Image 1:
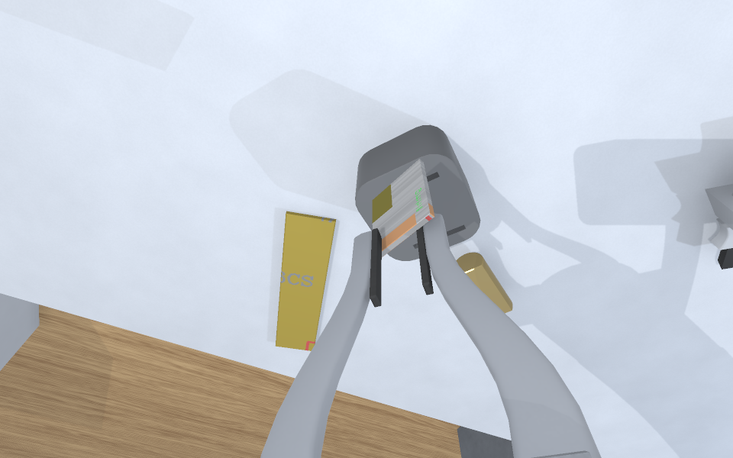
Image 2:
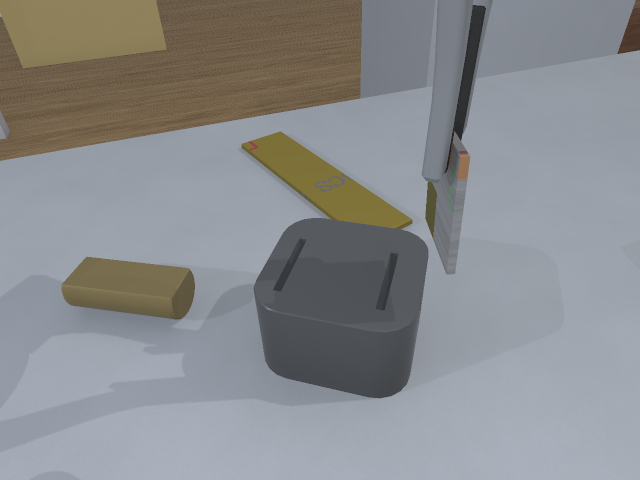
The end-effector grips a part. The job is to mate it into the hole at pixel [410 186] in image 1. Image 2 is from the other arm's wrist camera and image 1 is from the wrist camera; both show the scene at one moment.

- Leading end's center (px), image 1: [396, 181]
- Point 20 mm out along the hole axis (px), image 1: [414, 214]
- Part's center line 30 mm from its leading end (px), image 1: [402, 234]
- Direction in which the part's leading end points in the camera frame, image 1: [0.01, -0.63, 0.78]
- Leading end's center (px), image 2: [438, 244]
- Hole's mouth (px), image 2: [387, 279]
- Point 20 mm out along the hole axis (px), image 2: [392, 223]
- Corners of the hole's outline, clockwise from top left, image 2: [390, 252], [398, 253], [384, 310], [375, 308]
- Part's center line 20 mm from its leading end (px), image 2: [445, 177]
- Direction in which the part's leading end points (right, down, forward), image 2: [0.07, 0.79, 0.61]
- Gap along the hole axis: 14.8 mm
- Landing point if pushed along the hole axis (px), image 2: [432, 285]
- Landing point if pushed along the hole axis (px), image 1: [395, 162]

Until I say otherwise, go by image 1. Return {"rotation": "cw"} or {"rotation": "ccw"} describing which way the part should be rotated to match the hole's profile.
{"rotation": "cw"}

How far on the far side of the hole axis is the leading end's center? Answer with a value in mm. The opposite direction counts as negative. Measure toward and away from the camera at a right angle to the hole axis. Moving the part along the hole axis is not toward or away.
-11.5

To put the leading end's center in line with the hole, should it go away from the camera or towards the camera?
Away

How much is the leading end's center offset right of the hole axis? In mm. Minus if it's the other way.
-5.1

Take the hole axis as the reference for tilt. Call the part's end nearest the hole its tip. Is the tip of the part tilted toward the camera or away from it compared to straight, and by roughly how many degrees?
Toward the camera, 2.4°

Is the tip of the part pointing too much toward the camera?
Yes

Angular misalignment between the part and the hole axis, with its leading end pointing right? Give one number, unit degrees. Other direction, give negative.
-0.8

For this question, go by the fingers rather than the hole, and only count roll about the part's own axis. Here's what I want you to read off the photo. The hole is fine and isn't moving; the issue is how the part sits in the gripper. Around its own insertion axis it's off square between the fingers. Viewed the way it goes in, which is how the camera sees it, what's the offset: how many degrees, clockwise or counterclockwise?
26.7 degrees counterclockwise

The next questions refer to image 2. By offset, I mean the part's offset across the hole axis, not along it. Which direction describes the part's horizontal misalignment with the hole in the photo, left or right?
Right

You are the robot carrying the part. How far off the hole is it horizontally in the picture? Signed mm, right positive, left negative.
+12.6 mm

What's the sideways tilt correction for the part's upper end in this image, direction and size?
Right, 2.5°

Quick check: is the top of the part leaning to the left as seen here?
Yes.
